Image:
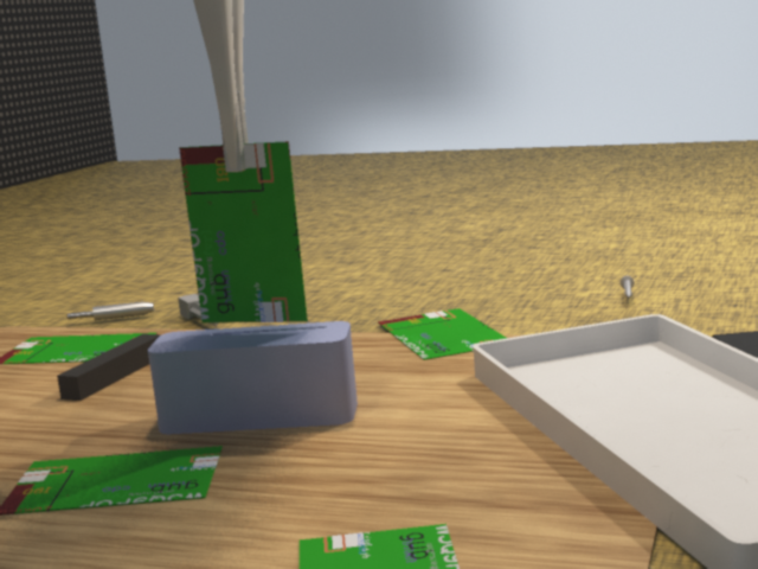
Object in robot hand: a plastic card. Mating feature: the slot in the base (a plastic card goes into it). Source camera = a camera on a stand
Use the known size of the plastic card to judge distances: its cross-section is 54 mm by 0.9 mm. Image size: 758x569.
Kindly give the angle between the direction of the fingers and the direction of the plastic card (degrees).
0.9

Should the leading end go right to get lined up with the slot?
Yes

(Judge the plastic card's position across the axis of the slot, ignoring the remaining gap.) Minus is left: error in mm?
-6.4 mm

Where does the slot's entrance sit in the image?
(268, 330)

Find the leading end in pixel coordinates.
(254, 322)

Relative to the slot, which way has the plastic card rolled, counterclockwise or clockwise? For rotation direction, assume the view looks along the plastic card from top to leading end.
Clockwise

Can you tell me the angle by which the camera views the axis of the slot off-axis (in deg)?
74.5

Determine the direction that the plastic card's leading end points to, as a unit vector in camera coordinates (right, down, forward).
[0.08, 0.96, 0.25]

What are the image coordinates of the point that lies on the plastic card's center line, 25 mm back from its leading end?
(248, 272)

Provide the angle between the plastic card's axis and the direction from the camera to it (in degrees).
74.1

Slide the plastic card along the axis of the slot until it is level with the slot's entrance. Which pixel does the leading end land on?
(255, 331)

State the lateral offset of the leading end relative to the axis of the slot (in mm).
6.5
